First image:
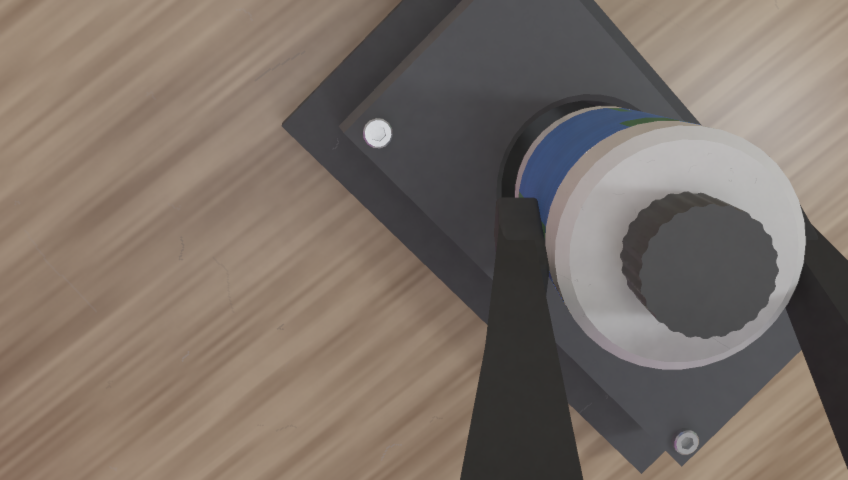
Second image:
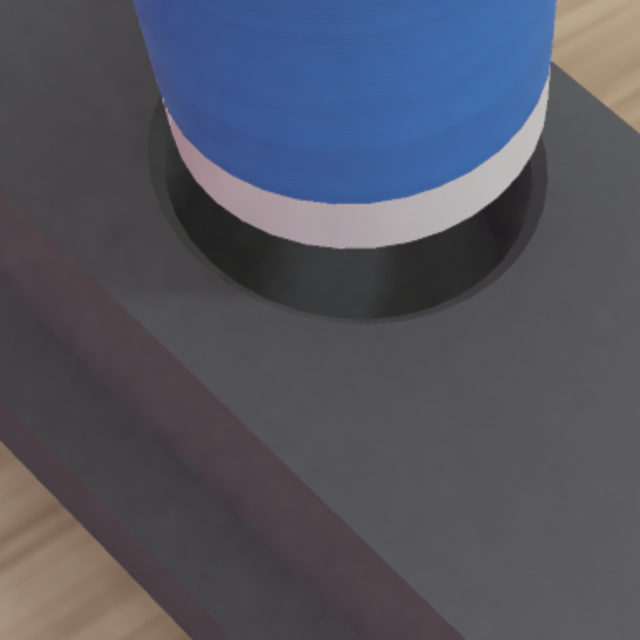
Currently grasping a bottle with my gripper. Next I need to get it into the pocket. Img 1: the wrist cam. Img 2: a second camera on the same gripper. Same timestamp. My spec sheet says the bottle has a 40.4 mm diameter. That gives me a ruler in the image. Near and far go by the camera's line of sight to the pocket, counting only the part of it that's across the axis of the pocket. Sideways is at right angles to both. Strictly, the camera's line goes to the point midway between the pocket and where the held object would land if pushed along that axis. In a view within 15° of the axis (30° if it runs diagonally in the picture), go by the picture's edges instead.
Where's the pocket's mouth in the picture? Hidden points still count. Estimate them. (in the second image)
[352, 152]
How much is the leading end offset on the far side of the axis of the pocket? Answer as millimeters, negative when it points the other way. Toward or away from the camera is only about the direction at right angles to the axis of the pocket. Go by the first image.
0
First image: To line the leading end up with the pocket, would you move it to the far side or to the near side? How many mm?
0 mm
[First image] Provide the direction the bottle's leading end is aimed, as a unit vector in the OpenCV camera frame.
[0.00, -0.21, 0.98]
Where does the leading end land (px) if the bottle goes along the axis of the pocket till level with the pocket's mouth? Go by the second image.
[353, 151]
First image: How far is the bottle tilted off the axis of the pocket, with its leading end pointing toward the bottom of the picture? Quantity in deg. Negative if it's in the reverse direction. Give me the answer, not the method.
-3.7
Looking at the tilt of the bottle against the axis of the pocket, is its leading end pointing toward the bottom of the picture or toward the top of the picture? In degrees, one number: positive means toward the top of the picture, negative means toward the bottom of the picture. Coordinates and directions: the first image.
3.7
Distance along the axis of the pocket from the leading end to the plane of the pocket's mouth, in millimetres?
9 mm
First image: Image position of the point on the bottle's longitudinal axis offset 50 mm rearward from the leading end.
[658, 235]
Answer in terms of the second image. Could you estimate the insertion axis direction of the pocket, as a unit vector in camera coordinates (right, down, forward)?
[-0.15, 0.46, 0.87]
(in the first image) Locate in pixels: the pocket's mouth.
[586, 188]
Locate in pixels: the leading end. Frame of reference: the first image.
[600, 192]
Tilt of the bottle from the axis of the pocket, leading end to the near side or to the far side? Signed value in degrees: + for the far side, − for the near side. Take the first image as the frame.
7.7
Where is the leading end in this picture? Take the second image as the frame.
[359, 102]
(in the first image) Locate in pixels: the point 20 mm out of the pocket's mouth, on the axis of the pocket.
[617, 200]
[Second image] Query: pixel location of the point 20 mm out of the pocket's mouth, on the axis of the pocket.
[368, 29]
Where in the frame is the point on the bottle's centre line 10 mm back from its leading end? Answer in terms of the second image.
[353, 38]
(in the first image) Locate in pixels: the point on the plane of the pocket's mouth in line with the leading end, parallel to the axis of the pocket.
[587, 187]
